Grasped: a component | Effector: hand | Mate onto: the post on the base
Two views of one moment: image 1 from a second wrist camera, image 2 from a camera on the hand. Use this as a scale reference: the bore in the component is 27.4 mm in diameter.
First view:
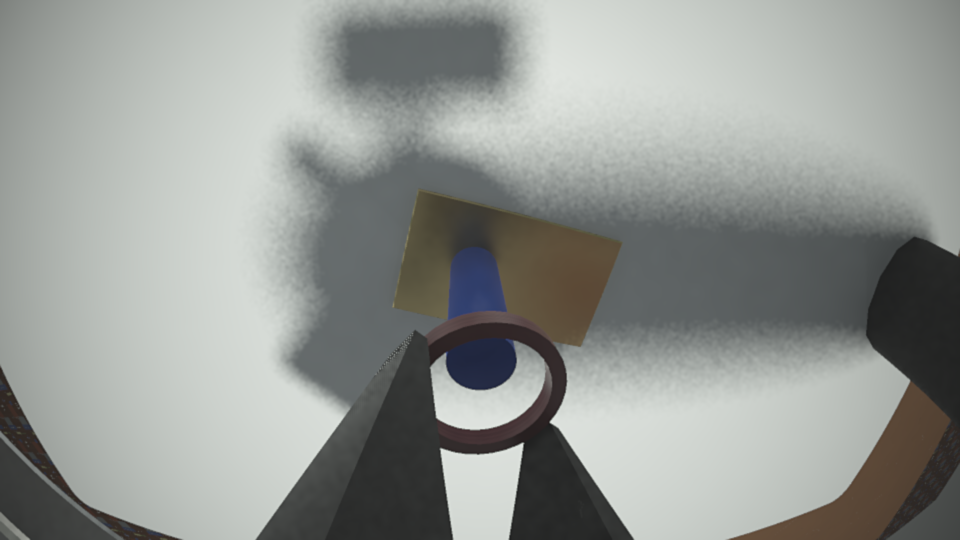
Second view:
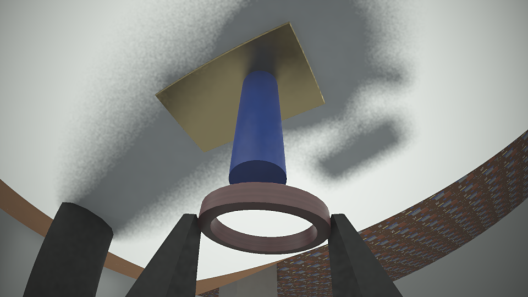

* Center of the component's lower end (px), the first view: (483, 381)
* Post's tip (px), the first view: (481, 362)
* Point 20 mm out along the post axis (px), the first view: (485, 419)
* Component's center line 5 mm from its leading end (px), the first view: (486, 396)
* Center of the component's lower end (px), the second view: (264, 217)
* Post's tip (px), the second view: (257, 180)
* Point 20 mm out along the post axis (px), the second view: (256, 244)
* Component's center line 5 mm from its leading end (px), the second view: (263, 234)
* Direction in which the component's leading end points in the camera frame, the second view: [0.07, -0.73, 0.68]
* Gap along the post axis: 11 mm
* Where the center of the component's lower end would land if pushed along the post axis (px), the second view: (264, 185)
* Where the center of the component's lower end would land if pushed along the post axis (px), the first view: (480, 352)
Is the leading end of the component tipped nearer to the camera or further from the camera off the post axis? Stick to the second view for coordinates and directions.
Nearer
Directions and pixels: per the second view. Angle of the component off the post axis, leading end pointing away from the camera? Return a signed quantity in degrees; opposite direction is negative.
-5
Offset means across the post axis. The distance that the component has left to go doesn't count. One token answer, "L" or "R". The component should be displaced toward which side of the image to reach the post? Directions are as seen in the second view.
L
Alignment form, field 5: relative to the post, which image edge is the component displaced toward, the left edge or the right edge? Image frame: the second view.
Right edge
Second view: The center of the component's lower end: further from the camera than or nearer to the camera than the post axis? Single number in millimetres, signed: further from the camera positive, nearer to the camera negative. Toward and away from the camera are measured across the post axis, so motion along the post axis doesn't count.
2
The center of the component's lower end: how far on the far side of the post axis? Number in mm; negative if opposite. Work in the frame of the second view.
2
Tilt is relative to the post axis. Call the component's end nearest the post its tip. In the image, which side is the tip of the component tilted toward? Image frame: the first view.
Left
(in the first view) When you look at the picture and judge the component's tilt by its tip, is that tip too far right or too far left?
The tip is too far left.
